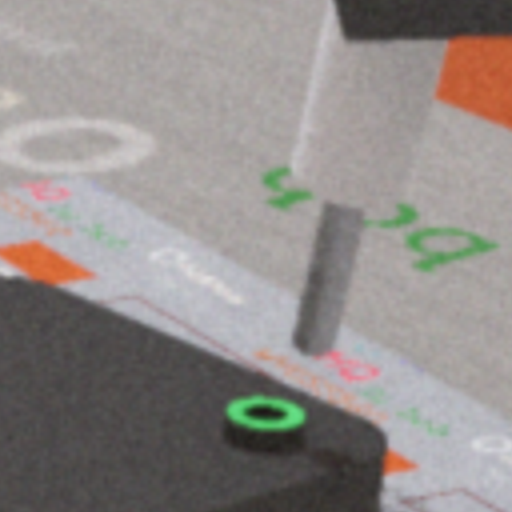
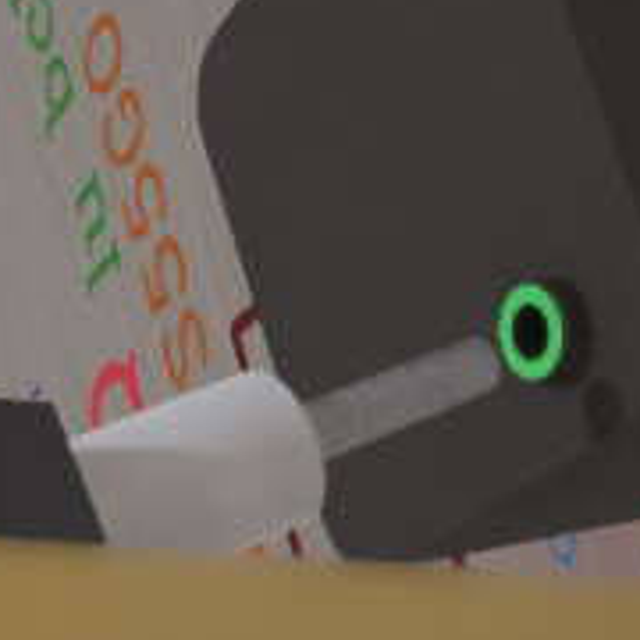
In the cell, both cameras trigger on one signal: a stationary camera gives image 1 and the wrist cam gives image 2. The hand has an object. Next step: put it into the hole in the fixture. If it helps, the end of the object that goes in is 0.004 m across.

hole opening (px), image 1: (265, 413)
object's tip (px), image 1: (311, 349)
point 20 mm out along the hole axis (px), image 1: (287, 204)
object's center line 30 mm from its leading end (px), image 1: (380, 57)
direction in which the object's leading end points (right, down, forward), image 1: [-0.11, 0.76, 0.64]
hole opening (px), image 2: (530, 332)
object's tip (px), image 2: (486, 361)
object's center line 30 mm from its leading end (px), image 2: (120, 511)
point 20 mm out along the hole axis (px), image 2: (294, 366)
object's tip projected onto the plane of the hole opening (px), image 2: (561, 350)
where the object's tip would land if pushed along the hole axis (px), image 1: (304, 416)
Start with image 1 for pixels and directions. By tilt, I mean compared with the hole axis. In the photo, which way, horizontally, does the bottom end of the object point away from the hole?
Left
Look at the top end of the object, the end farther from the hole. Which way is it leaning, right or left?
Right
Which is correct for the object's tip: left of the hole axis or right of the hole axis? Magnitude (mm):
right, 3 mm
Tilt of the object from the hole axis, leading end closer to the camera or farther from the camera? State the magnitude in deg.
farther, 10°
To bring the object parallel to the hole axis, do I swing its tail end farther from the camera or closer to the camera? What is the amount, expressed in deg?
farther, 10°
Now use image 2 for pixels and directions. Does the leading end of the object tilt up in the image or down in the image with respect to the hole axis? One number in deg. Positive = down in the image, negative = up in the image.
-11
